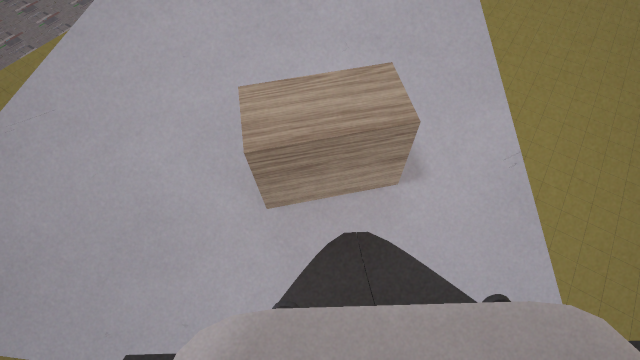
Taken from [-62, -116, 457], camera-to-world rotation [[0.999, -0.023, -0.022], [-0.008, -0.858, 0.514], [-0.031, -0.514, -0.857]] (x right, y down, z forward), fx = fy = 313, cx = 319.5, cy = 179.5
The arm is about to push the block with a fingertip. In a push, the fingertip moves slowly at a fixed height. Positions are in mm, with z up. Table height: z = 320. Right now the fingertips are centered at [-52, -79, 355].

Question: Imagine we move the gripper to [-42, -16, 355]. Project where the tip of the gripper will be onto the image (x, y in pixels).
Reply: [369, 104]

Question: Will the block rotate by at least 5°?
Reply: Yes
